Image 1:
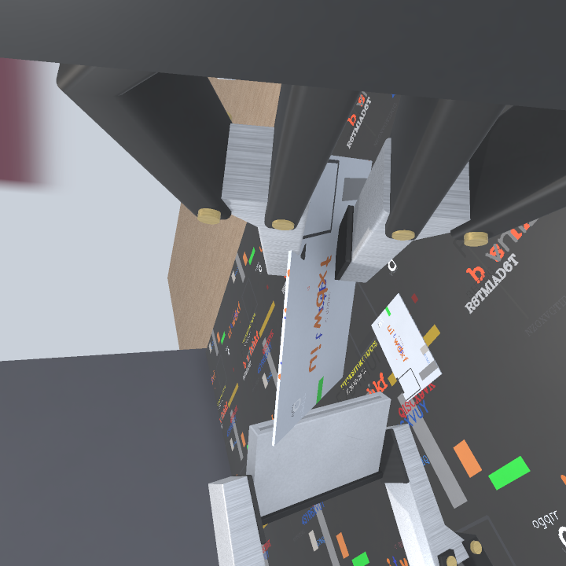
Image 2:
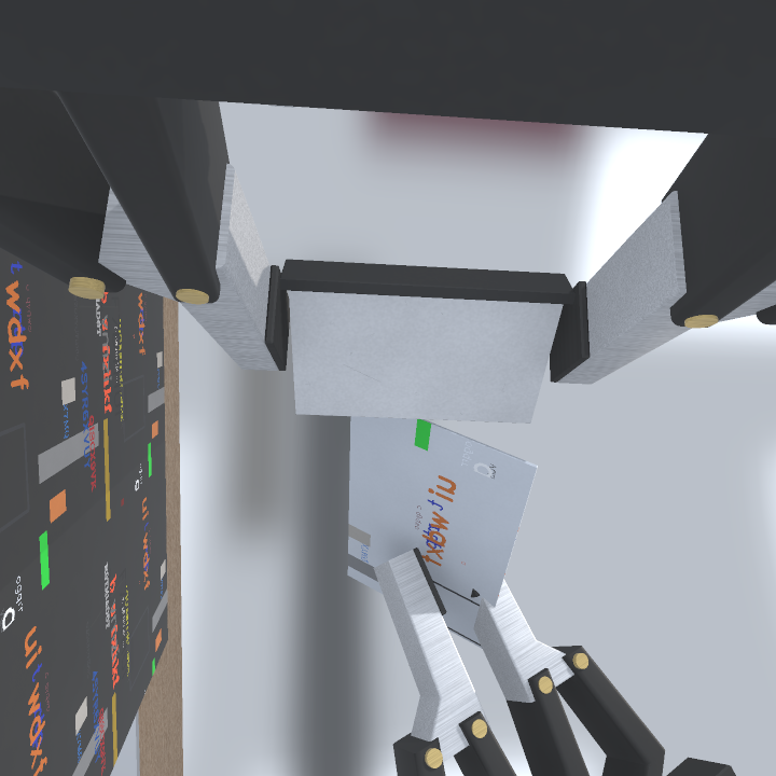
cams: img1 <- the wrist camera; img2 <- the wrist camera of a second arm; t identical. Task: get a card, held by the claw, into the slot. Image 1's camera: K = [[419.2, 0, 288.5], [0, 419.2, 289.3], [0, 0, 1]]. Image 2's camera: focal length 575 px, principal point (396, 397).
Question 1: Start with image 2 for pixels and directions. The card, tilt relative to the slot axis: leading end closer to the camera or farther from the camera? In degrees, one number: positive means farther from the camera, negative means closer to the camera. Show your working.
Leading end at (438, 425)
50 mm back along its center line: (421, 545)
If it were straight, that would be at (421, 545)
The difference has a component of 0.1 px closer to the camera
At about 2.59 px/mm, that's 0.1 / 2.59 = 0.0 mm
Its rear end leans asin(0.0 / 50) = 0° that way
Final answer: 0

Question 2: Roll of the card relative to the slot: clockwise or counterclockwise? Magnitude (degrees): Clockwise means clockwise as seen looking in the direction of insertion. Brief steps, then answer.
Across its leading end, its midline runs from (356, 392) to (532, 464)
Matched to the slot, that would run from (340, 422) to (535, 429)
So it's rolled about 30° counterclockwise
Final answer: Counterclockwise, 30 deg

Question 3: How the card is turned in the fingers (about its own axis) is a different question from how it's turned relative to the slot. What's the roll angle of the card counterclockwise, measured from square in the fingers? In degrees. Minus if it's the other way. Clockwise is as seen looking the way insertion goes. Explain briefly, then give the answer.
Across its leading end, its midline runs from (356, 392) to (532, 464)
Square in the fingers, that would run from (389, 374) to (500, 490)
So it's rolled about 30° clockwise
Final answer: -30

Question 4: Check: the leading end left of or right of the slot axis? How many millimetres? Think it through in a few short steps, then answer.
Leading end at (438, 425), slot at (413, 411)
Gap along the axis ≈ 3.9 mm
Pushed straight in, it lands at (440, 414)
Its miss has a component of 26.7 px right
Scale that way ≈ 3.9 px/mm
Offset = 26.7 / 3.9 = 6.8 mm
Final answer: Right, 6.8 mm
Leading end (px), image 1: (312, 406)
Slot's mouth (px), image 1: (325, 410)
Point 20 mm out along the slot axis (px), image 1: (331, 362)
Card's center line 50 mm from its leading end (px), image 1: (328, 272)
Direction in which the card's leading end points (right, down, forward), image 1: [-0.08, 0.95, 0.29]
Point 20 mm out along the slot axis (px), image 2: (408, 467)
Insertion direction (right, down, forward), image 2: [0.06, -0.78, -0.62]
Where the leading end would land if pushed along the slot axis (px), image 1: (311, 415)
